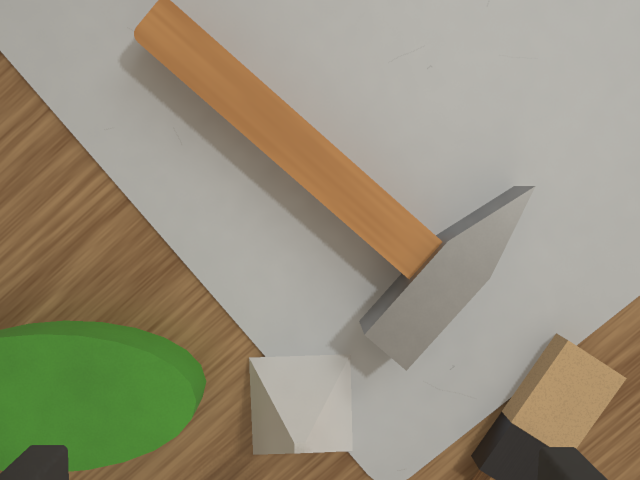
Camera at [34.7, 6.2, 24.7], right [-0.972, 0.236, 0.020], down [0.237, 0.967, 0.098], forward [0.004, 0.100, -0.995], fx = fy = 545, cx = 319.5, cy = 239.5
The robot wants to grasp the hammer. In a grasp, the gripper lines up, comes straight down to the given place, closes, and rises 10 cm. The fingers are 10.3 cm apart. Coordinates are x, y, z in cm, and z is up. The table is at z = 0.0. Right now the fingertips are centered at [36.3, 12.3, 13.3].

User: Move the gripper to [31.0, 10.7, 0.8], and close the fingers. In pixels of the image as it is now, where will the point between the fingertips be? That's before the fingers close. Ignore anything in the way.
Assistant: [414, 266]

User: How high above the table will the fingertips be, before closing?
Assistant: 0.8 cm

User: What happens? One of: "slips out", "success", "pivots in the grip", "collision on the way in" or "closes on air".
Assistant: success

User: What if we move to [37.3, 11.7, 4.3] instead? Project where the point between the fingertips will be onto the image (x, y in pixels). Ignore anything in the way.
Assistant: [277, 343]

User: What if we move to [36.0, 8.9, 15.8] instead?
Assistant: [272, 363]

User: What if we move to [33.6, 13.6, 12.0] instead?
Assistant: [423, 469]

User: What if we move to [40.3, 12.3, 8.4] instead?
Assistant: [181, 420]

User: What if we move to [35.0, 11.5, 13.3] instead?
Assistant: [352, 427]
